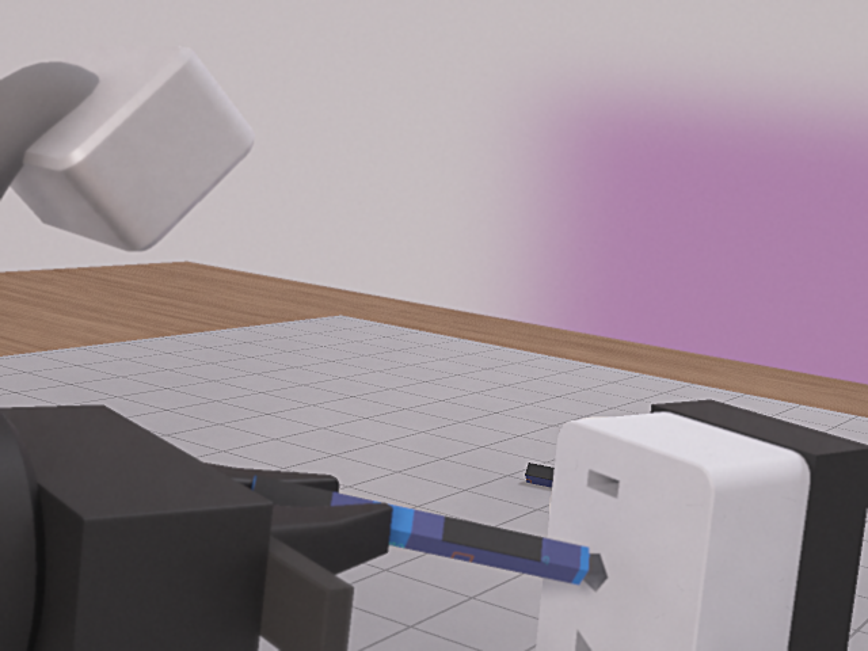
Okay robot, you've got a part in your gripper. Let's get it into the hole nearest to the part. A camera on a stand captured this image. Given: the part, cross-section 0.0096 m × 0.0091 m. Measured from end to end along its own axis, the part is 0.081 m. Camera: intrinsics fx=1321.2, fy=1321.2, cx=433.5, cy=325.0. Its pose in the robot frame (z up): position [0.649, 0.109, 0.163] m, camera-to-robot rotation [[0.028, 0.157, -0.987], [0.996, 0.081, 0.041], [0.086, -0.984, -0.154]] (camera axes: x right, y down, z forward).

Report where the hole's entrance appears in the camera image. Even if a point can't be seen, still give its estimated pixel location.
(593,570)

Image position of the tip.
(582,564)

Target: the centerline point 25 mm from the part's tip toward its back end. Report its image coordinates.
(483,543)

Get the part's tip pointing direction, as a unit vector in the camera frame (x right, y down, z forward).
[0.96, 0.23, 0.17]

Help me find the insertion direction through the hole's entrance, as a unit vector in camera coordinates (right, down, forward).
[0.80, -0.02, 0.60]

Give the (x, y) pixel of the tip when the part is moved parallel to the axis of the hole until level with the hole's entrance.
(604,560)

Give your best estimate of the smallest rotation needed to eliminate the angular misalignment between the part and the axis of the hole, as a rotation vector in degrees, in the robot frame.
[8, 6, 28]

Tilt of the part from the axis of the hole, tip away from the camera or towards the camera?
towards

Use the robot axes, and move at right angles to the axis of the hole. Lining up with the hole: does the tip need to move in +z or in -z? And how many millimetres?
3.8 mm -z

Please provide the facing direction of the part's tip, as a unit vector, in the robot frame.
[-0.11, 0.98, -0.17]

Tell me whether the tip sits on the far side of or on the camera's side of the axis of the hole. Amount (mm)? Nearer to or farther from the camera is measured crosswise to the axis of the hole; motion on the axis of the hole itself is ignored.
4.8 mm to the camera's side

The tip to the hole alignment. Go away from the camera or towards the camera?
away

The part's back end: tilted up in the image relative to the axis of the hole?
yes
